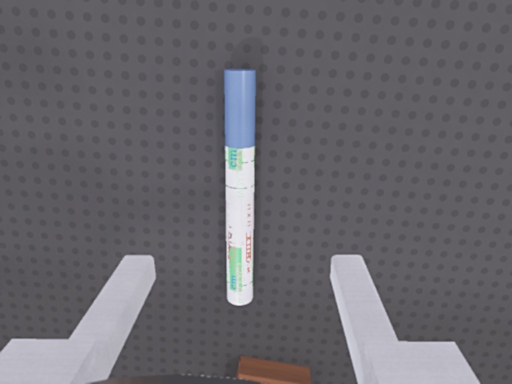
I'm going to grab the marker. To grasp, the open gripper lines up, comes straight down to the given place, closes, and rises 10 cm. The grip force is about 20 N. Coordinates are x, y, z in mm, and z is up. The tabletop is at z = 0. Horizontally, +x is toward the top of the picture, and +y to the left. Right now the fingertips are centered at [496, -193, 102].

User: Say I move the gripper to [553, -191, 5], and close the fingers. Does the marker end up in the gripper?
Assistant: Yes.

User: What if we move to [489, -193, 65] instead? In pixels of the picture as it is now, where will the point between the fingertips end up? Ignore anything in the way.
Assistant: [247, 235]

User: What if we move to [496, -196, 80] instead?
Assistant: [252, 238]

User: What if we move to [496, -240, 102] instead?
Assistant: [377, 268]

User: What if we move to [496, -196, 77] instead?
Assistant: [253, 235]

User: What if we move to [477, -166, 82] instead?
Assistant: [181, 278]

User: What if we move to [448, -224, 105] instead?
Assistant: [322, 380]

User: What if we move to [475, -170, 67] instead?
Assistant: [197, 265]
